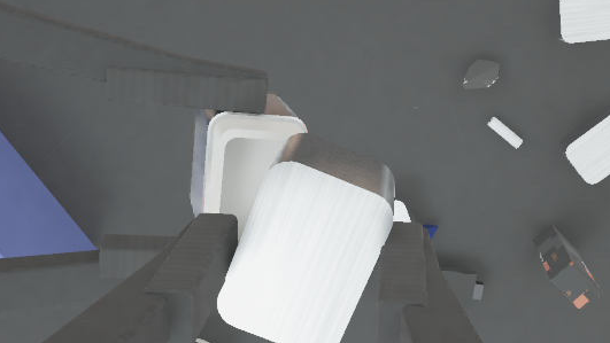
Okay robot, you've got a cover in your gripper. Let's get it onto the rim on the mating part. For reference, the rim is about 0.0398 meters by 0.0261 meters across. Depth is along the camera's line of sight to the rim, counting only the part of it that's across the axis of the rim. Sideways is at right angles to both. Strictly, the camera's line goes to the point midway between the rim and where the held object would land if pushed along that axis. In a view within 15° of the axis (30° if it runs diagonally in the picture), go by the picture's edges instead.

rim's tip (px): x=261, y=198
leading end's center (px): x=315, y=222
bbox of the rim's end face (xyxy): [209, 127, 313, 263]
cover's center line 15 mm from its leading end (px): x=308, y=244
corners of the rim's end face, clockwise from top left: x=220, y=127, x=313, y=134, x=298, y=263, x=209, y=262
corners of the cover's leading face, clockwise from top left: x=290, y=124, x=402, y=170, x=338, y=312, x=232, y=272
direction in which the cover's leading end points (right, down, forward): [0.02, -0.32, 0.95]
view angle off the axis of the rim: 21°
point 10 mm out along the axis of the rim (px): x=267, y=210
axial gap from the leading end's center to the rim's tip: 22 mm
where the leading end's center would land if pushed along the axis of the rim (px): x=298, y=197
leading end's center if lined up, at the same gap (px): x=274, y=224
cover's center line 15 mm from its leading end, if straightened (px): x=328, y=243

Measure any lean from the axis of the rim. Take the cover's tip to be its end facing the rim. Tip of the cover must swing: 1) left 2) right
1

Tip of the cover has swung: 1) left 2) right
2

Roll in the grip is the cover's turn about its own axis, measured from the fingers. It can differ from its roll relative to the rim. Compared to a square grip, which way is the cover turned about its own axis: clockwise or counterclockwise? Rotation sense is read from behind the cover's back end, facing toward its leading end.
clockwise

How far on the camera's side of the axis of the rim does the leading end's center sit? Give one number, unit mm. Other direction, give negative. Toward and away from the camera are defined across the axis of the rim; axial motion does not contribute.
-5

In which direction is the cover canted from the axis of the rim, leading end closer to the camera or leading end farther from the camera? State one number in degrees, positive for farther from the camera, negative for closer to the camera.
+9

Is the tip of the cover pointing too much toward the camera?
No

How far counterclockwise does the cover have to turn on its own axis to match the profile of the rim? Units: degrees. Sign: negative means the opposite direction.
+14

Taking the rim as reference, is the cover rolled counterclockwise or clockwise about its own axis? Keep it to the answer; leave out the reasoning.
clockwise
